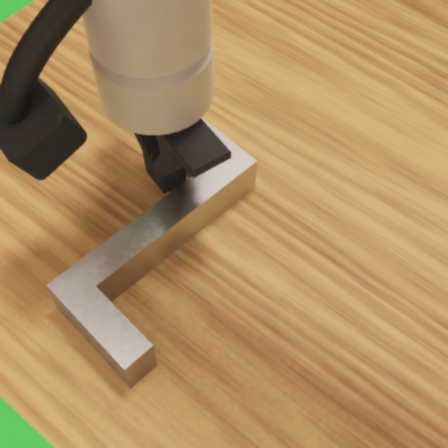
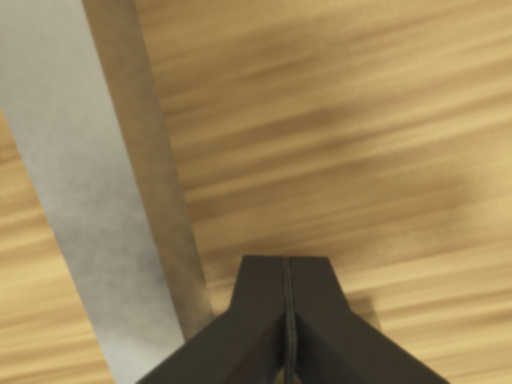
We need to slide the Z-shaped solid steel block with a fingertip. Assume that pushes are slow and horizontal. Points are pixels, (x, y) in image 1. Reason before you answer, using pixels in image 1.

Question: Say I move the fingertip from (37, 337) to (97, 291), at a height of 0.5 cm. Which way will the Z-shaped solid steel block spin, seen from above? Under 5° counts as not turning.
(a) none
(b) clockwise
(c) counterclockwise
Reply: Center of mass: (159, 232)
Looking along the push, its line passes 0.1 cm right of the center of mass.
That leaves almost no lever to turn it.
Answer: a
